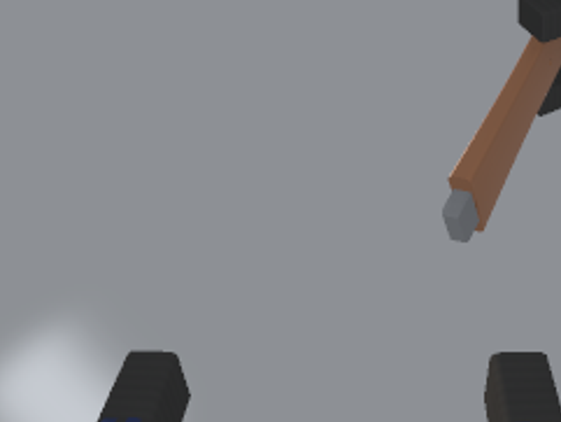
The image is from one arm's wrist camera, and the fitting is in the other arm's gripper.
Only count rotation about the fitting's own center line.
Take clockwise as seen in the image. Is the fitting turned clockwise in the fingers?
no
